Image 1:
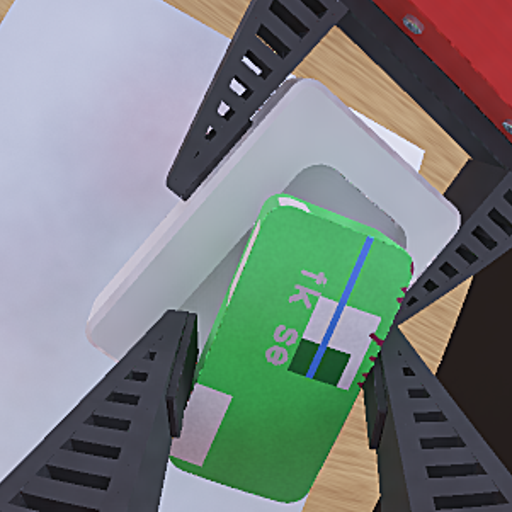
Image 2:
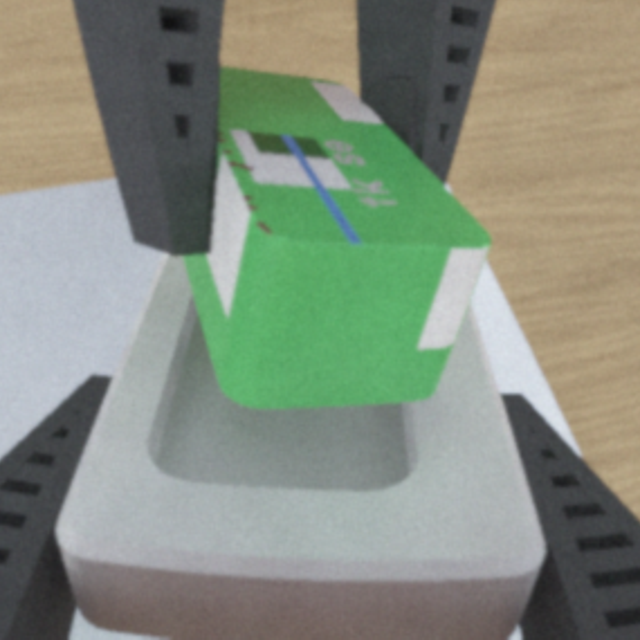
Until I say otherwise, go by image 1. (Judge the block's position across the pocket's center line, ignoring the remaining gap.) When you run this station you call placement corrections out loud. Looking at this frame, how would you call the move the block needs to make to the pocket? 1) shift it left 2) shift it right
2
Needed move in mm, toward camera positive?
3 mm
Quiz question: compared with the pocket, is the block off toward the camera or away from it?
Away from it
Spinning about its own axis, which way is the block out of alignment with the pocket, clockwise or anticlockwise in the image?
It's out anticlockwise.
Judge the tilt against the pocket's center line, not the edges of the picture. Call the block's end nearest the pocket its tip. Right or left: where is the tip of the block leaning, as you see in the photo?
right
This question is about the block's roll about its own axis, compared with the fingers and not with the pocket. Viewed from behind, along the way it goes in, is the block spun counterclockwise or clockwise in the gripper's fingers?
clockwise
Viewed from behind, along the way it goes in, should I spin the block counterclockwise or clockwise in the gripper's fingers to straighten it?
counterclockwise
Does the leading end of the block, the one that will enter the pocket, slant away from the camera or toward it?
away
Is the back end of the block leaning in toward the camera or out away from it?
toward
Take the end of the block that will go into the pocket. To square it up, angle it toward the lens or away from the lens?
Toward the lens
